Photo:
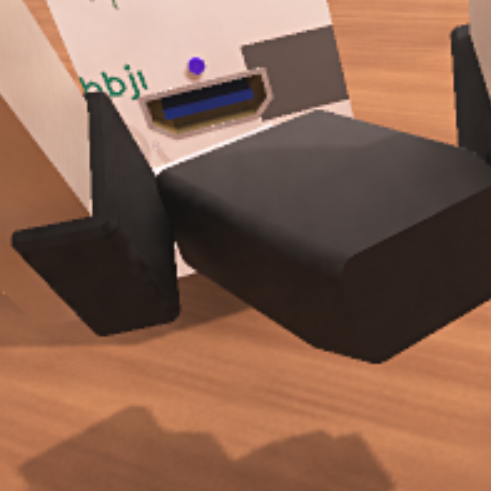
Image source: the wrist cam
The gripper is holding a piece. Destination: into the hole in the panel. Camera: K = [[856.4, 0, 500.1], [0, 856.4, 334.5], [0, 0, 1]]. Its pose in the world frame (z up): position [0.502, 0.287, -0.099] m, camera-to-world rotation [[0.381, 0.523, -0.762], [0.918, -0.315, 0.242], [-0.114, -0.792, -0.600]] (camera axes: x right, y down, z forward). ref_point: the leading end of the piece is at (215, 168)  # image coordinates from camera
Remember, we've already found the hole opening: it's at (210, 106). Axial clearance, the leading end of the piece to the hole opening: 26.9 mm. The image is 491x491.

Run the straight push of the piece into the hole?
Not yet. Swing the piece's back end 20 degrees to the left and 5 degrees away from the viewer, pivoting on its tip. Shift the piece 0.0017 m to the right and 0.0030 m away from the viewer. Then guide it straight in.

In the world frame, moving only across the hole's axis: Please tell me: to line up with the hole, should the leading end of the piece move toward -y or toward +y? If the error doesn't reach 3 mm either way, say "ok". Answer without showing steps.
ok

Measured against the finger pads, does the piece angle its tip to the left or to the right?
Left

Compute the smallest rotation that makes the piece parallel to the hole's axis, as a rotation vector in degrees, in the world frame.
[0, 5, -20]

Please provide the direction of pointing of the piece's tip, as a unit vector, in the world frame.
[-0.94, -0.33, -0.08]

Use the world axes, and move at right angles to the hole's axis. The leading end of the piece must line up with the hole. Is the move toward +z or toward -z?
-z

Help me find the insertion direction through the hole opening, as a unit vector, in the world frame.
[-1.00, 0.00, 0.00]

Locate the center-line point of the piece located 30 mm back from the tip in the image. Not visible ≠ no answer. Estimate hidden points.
(382, 240)

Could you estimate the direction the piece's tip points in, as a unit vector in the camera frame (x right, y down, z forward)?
[-0.65, -0.32, 0.69]

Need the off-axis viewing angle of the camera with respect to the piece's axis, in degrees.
26 degrees

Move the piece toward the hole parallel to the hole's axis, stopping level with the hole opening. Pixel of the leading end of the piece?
(188, 87)

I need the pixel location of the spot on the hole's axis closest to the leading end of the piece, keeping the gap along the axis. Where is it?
(241, 189)
